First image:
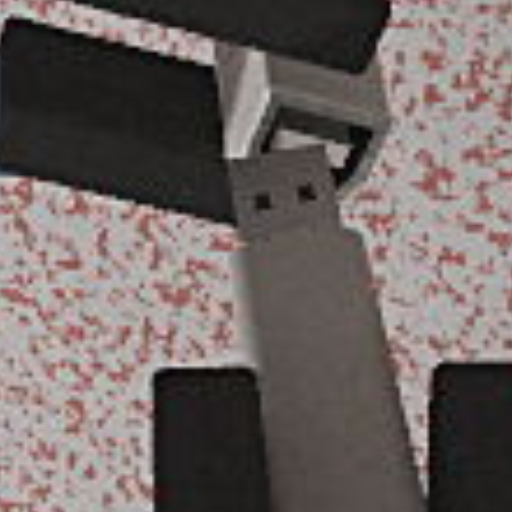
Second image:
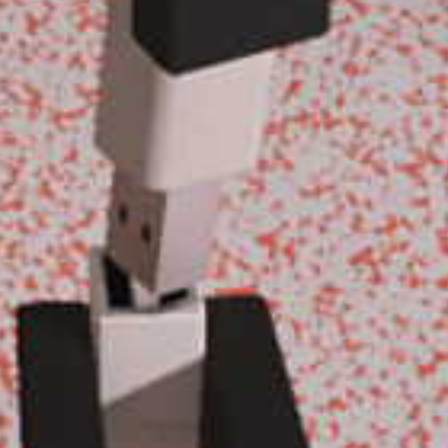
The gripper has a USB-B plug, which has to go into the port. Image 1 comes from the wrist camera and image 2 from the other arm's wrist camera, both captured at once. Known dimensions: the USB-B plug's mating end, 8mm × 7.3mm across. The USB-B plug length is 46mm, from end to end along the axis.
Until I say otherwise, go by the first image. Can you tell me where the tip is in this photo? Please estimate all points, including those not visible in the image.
(281, 181)
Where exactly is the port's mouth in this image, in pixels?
(311, 153)
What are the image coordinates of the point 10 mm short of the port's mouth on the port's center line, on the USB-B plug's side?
(324, 227)
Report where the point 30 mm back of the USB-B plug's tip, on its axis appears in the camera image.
(339, 474)
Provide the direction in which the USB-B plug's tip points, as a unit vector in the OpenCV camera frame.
[-0.05, -0.56, 0.82]
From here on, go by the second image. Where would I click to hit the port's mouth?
(144, 279)
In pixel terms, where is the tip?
(159, 266)
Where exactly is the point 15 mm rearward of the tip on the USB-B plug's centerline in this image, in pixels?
(177, 126)
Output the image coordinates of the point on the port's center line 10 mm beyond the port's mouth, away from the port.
(146, 194)
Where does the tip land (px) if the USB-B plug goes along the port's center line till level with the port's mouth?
(159, 296)
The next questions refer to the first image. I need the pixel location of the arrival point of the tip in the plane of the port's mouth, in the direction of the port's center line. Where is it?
(277, 156)
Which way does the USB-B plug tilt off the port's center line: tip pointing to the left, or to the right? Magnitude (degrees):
Left, 1°
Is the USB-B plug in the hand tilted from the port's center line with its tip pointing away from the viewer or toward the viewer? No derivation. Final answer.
Toward
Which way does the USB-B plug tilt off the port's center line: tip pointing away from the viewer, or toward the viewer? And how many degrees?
Toward, 7°
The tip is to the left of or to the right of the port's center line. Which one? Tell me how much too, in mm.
Left, 3 mm
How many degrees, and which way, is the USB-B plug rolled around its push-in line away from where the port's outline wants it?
30° counterclockwise.
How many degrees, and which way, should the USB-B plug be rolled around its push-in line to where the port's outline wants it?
30° clockwise.
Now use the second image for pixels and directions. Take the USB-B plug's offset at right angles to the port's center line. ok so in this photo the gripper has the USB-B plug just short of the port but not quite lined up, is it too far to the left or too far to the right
too far to the right
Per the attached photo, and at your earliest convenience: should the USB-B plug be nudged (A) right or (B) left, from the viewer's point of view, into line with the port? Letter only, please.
B
